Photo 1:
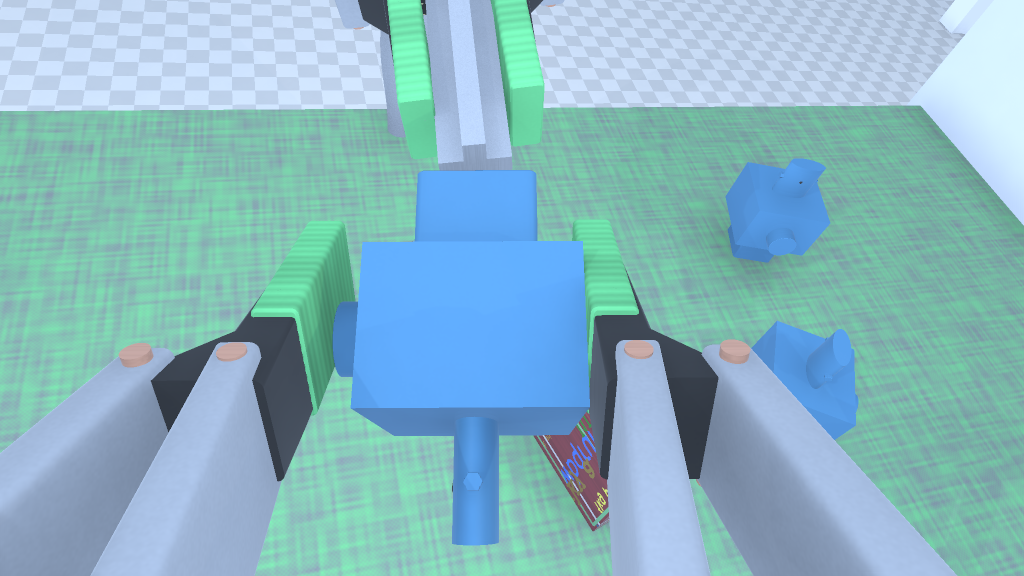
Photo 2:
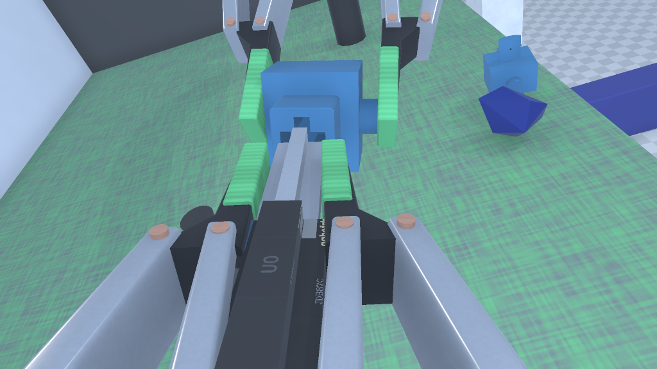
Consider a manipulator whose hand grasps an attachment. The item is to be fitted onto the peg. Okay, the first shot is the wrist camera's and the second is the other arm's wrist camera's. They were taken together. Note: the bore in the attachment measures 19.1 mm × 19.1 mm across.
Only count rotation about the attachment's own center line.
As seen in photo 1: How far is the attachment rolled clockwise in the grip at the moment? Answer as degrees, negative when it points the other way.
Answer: 0

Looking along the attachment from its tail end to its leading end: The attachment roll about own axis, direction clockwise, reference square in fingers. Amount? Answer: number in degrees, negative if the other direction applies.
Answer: 0
